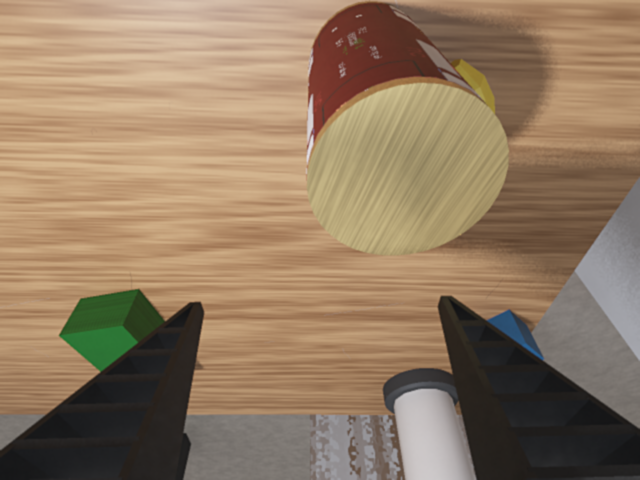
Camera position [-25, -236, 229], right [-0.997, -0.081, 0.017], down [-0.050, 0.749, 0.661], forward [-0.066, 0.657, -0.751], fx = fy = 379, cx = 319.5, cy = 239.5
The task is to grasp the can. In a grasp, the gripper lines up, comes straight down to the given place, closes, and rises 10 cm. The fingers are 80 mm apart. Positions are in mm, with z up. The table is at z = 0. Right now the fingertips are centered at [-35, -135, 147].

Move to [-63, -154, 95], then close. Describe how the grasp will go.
It's held firmly, and lifts cleanly.

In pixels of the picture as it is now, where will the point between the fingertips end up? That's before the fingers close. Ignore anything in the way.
[389, 179]

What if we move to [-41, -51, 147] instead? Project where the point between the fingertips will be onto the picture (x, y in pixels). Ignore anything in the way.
[317, 415]

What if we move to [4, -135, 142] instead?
[205, 289]

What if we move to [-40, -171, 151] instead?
[349, 234]

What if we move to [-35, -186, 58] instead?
[326, 64]
